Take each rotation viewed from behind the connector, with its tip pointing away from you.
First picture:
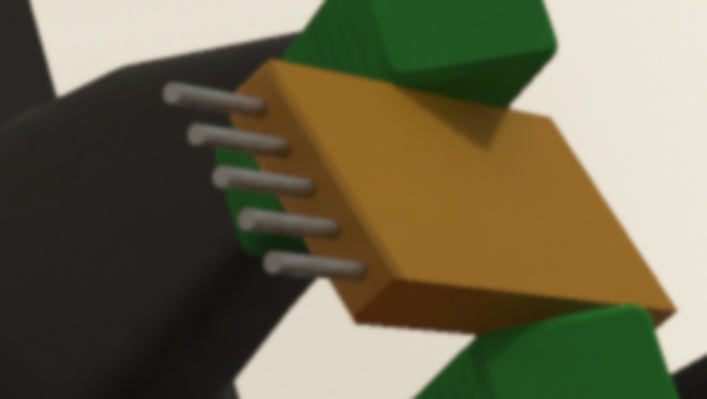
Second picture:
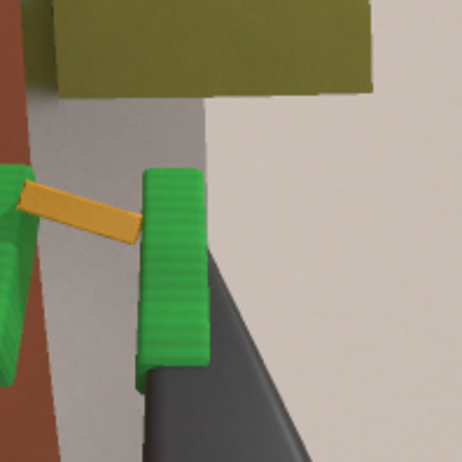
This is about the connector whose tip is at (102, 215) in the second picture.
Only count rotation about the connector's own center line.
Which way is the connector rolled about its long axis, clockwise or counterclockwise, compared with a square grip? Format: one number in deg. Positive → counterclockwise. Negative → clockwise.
-15.3
